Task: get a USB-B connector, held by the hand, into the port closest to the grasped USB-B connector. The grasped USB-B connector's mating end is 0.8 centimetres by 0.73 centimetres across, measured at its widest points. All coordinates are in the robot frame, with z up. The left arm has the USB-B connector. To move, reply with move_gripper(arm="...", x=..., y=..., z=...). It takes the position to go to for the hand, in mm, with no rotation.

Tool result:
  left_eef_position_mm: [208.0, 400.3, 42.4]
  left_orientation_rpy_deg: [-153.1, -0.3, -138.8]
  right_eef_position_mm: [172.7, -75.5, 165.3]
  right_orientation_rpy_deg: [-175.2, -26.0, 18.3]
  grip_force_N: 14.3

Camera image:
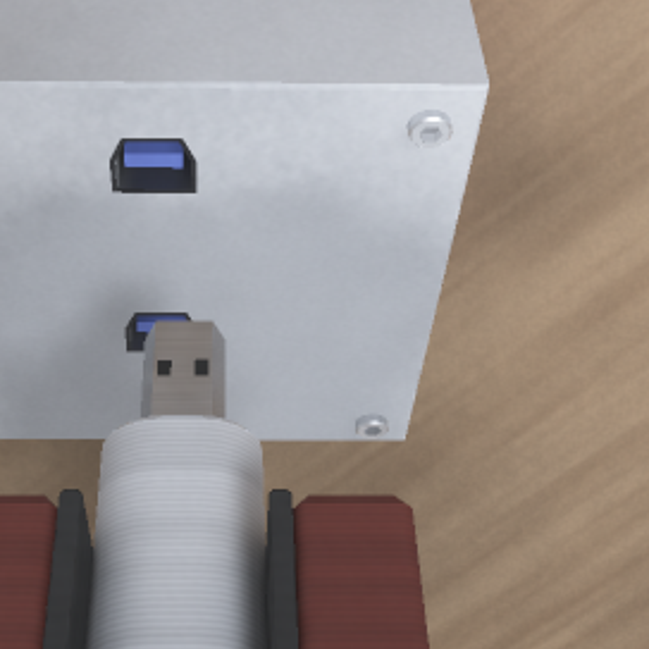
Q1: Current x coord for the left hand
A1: 208.0
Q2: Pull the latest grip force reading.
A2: 14.3 N
